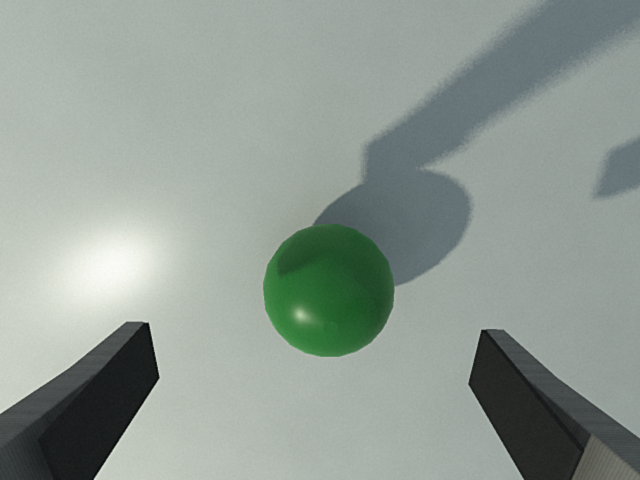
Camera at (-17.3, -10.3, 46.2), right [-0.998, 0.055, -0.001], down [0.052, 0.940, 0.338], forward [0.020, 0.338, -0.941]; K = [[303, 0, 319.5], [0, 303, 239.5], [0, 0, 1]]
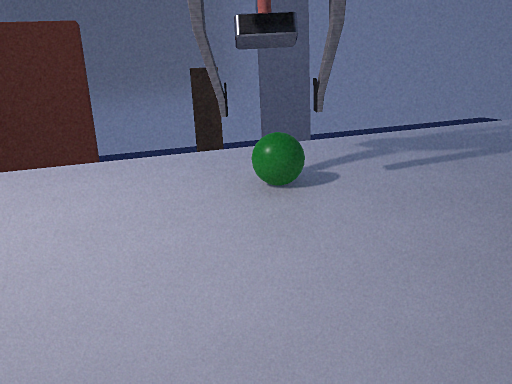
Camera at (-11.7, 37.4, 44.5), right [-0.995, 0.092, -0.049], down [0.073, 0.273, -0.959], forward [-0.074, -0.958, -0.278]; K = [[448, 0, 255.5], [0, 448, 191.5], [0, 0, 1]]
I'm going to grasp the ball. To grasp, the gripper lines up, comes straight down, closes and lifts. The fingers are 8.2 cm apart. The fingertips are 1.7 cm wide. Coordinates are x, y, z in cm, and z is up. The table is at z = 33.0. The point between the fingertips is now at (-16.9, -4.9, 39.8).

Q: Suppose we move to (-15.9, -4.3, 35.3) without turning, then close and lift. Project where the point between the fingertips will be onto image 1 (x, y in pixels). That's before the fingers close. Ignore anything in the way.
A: (295, 290)

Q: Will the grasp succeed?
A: Yes.

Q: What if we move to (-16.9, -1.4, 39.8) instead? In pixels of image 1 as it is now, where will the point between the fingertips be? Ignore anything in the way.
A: (322, 450)

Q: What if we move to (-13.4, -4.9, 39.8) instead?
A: (181, 360)
